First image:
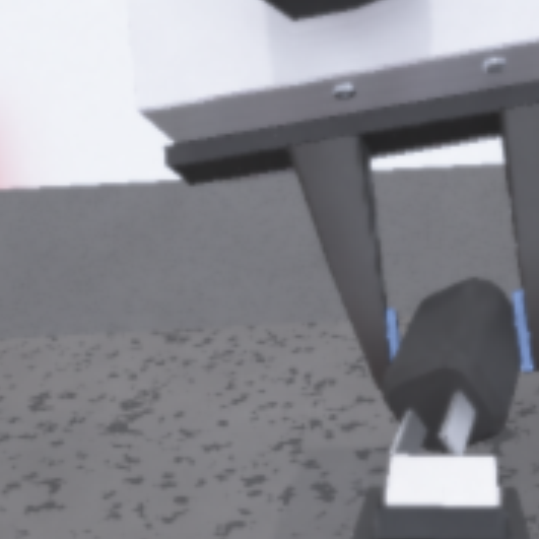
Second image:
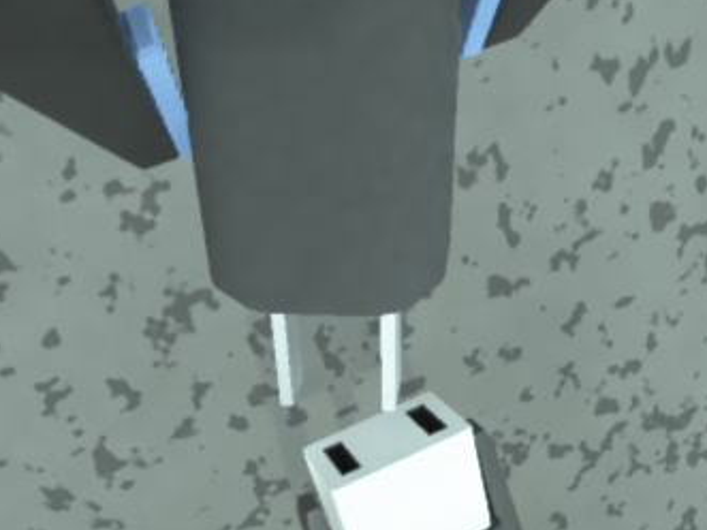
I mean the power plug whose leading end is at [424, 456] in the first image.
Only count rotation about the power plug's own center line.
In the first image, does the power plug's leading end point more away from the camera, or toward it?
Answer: Toward

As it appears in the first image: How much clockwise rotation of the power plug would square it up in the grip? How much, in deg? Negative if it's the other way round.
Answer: 22
